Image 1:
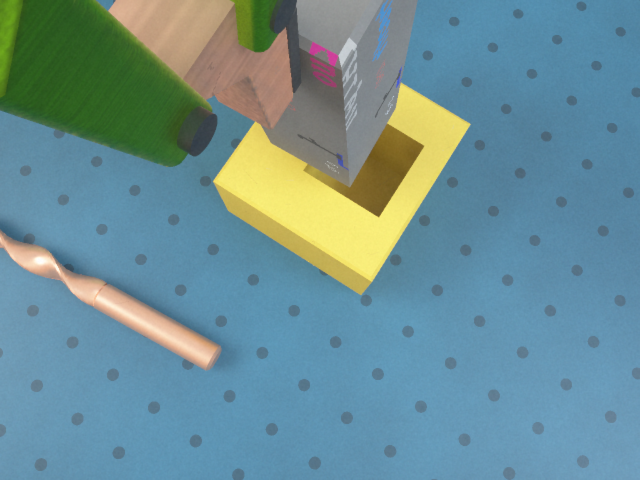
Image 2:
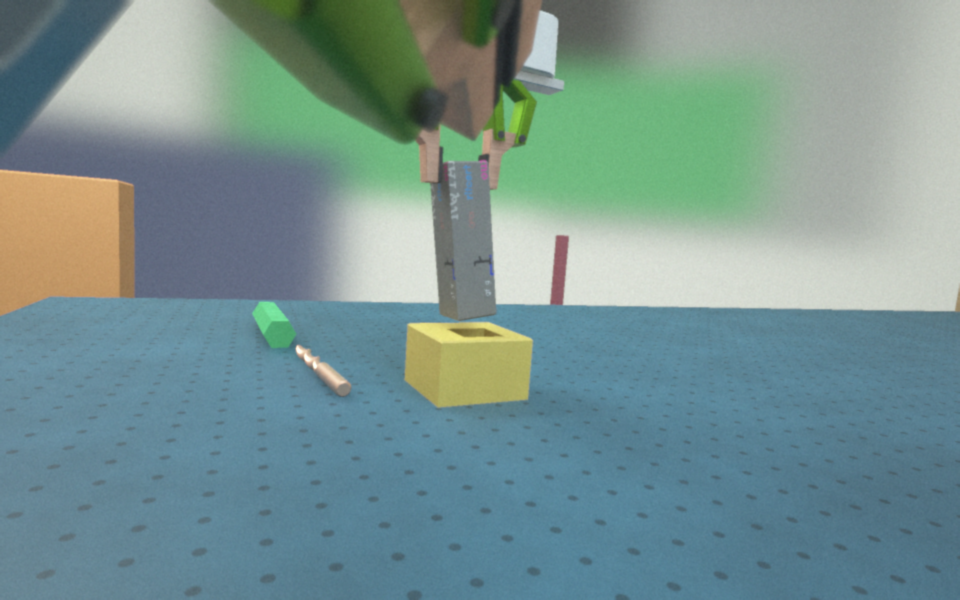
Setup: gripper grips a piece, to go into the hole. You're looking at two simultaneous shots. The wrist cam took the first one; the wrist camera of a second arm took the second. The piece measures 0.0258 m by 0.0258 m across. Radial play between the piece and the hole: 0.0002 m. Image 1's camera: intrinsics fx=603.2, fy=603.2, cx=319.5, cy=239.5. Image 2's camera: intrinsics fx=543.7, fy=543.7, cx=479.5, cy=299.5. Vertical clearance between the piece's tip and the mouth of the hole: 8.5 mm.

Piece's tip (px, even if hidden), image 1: (333, 127)
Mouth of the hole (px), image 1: (364, 158)
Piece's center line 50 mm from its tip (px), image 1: (323, 58)
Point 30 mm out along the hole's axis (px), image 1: (375, 118)
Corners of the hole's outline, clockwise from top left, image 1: (350, 100), (424, 145), (378, 217), (303, 170)
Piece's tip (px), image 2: (467, 315)
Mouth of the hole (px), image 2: (474, 332)
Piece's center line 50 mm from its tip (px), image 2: (462, 232)
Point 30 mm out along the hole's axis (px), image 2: (478, 282)
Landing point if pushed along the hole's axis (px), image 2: (466, 328)
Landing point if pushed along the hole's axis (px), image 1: (331, 138)

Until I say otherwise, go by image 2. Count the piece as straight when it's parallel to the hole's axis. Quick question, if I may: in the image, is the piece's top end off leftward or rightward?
It is off 7° leftward.

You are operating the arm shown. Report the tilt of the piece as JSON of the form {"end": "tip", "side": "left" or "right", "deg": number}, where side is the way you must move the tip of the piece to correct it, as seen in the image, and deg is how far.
{"end": "tip", "side": "left", "deg": 7}

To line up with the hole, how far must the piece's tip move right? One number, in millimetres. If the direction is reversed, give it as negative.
+5.0

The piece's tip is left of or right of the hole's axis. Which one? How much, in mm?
Left, 5.0 mm

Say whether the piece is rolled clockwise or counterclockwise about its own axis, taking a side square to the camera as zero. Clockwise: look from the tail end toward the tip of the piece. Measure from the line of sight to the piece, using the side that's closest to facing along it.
Counterclockwise

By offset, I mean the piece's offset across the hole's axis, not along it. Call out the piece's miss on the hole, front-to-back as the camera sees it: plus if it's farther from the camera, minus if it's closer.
+10.3 mm

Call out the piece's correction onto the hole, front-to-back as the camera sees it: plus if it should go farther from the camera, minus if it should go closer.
-10.3 mm

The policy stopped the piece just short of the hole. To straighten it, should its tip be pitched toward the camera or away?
Its tip should be pitched toward the camera.

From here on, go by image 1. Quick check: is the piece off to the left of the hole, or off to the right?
It's off to the left.

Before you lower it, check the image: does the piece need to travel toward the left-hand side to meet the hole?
No
